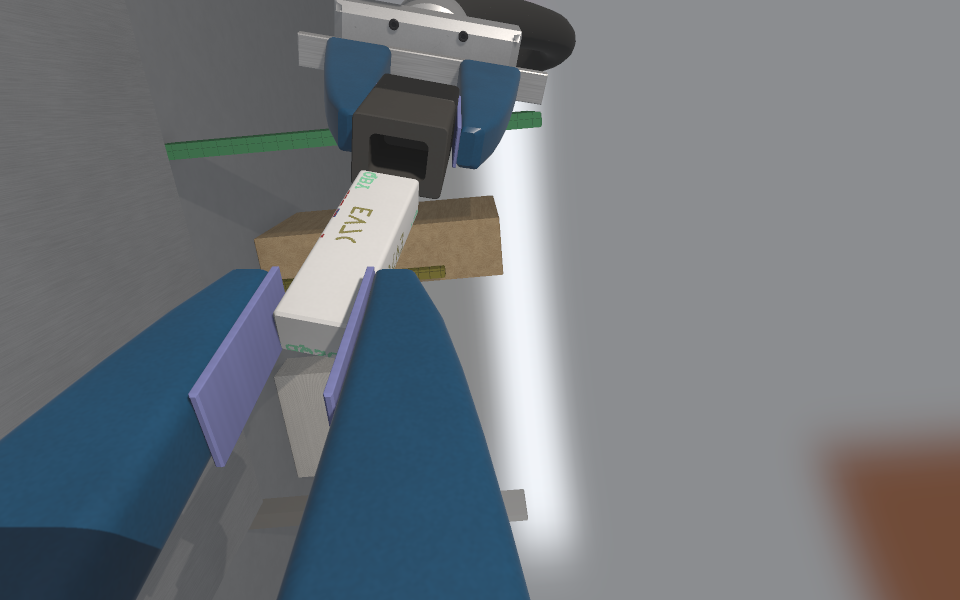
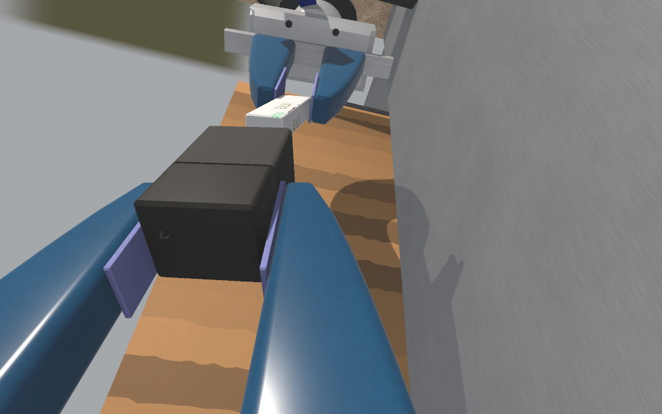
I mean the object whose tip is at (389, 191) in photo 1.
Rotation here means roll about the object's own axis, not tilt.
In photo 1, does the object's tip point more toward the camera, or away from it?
away
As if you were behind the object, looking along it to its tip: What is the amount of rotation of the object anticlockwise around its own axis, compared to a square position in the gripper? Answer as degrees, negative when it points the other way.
-6
